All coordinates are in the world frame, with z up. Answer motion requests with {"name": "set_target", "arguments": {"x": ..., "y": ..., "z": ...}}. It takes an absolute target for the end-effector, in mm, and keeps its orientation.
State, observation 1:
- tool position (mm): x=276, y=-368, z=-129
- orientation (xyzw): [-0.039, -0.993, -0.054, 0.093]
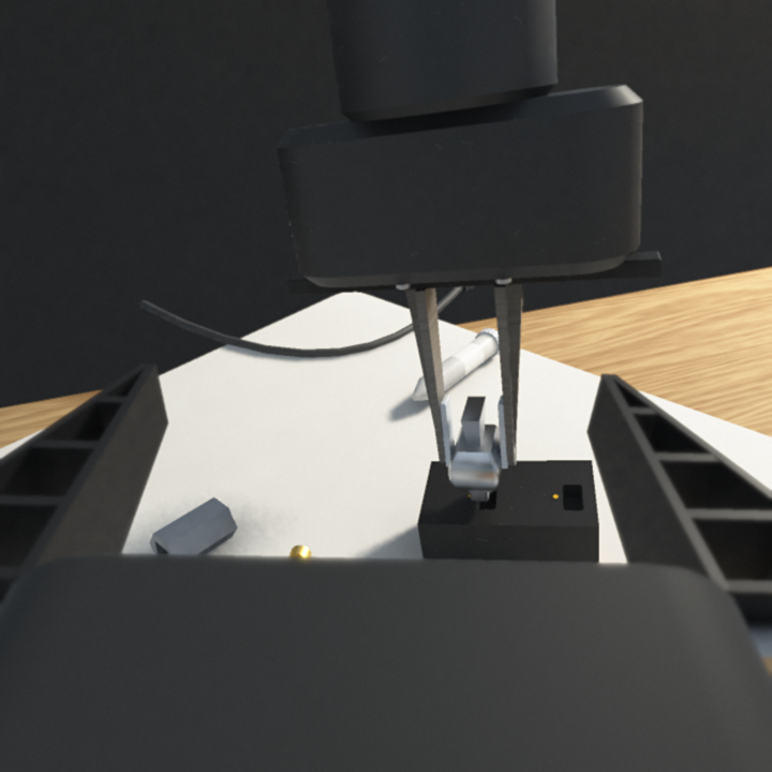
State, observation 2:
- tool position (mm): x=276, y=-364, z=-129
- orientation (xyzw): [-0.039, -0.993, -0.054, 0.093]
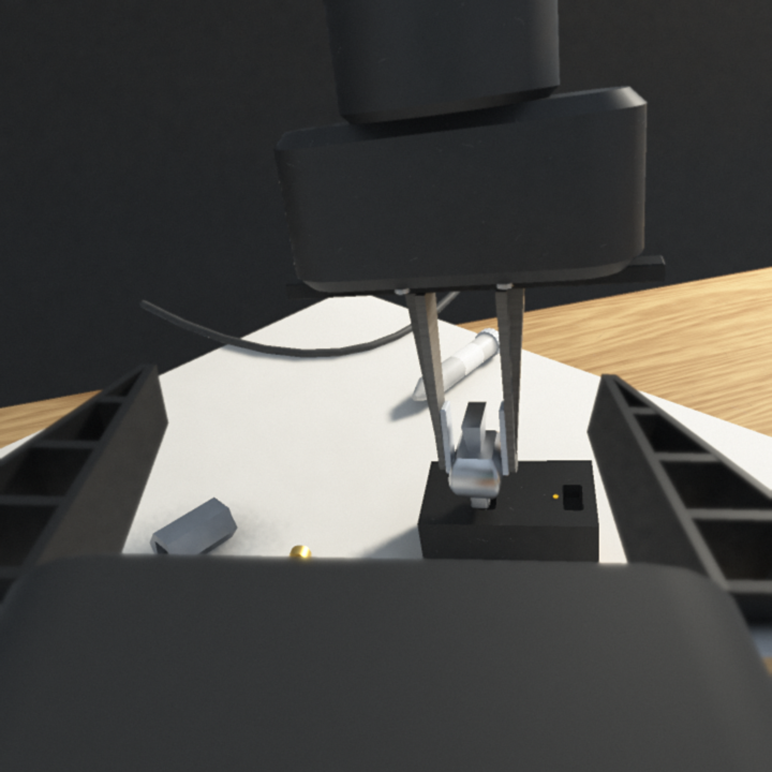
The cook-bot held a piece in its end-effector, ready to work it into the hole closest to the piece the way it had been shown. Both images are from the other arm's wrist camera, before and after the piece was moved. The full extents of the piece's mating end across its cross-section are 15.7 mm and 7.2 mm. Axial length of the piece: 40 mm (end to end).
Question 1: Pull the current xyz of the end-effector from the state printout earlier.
x=276, y=-364, z=-129
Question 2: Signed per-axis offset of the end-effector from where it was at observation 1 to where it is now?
x=0, y=4, z=0
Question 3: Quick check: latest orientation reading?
[-0.039, -0.993, -0.054, 0.093]
